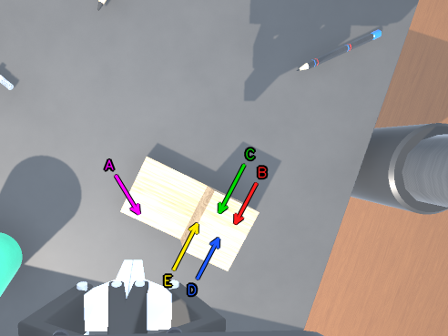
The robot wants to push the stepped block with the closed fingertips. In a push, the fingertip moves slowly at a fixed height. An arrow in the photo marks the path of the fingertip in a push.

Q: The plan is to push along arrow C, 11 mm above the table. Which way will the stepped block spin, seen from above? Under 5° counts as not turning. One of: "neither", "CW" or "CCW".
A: CW

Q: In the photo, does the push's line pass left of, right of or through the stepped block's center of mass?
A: Right of it

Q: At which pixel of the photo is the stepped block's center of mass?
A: (198, 215)

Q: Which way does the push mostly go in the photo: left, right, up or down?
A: down

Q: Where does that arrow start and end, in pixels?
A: From (243, 165) to (219, 211)
